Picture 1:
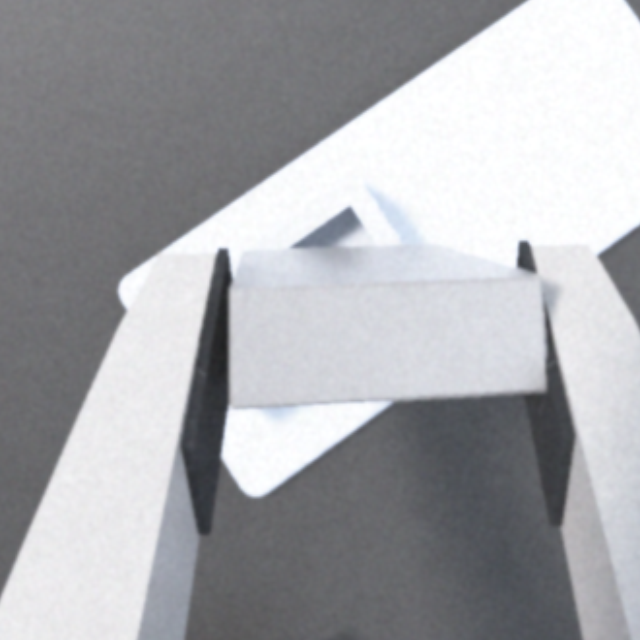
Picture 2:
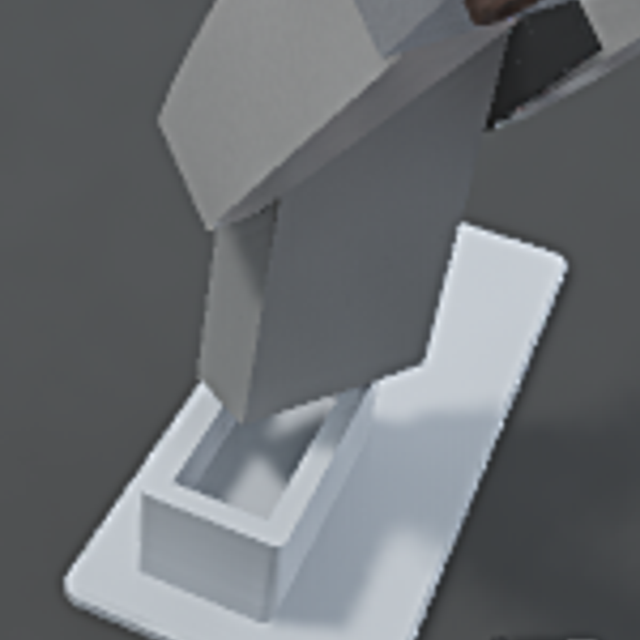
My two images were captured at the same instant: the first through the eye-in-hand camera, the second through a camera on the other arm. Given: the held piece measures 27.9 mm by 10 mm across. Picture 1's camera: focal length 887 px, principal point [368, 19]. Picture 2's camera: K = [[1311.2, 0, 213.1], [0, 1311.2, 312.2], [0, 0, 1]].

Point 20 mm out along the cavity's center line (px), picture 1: [278, 330]
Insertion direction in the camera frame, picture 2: [-0.08, 0.75, 0.65]
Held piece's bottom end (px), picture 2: [312, 373]
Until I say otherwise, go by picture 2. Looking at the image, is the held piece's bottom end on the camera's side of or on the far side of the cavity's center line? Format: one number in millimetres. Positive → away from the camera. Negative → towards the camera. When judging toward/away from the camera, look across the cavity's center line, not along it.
6.9
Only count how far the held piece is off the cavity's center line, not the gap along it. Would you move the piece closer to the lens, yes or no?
Yes
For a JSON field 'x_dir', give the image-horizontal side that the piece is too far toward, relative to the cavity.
right
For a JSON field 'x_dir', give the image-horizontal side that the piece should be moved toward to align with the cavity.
left
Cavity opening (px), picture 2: [270, 418]
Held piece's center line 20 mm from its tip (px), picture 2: [339, 236]
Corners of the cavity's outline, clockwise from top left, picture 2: [272, 330], [358, 361], [267, 521], [171, 482]
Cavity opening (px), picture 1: [287, 298]
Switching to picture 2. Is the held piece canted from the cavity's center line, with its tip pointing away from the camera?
No
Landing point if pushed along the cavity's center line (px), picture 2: [310, 385]
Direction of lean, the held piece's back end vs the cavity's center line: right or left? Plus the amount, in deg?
1° right
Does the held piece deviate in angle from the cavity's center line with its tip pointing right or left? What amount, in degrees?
1° left
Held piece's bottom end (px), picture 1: [341, 282]
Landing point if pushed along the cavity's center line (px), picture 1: [341, 279]
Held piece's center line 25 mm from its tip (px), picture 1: [360, 304]
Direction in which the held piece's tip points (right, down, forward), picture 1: [-0.12, 0.19, 0.98]
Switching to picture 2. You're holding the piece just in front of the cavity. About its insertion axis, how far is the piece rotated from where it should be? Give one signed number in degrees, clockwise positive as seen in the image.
+33°
